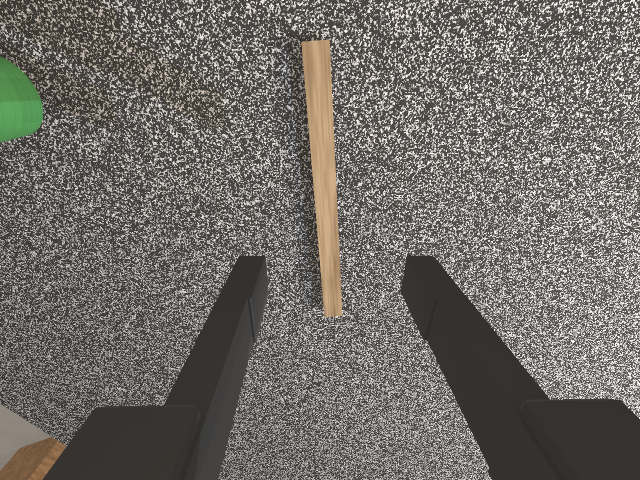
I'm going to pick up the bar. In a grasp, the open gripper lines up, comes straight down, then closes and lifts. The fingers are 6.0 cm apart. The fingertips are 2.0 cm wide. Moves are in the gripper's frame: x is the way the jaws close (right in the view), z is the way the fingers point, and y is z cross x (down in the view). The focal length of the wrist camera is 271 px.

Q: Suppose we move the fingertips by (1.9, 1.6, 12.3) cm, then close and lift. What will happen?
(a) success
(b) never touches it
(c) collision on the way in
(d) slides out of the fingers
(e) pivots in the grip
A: a

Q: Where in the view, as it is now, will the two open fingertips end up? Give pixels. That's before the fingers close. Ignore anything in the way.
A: (311, 212) and (380, 212)

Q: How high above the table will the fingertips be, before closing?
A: 0.7 cm

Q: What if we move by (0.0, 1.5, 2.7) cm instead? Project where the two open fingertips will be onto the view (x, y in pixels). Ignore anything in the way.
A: (276, 270) and (384, 269)

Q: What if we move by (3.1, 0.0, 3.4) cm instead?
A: (332, 240) and (439, 240)

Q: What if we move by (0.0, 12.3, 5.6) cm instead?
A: (288, 362) and (361, 361)

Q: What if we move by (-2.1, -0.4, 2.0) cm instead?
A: (230, 245) and (351, 245)

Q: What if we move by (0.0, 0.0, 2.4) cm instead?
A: (274, 248) and (389, 248)

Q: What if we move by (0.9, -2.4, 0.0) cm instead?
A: (285, 223) and (434, 223)

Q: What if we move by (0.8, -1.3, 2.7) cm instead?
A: (290, 222) and (407, 222)

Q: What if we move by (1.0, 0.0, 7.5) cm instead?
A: (299, 213) and (385, 213)
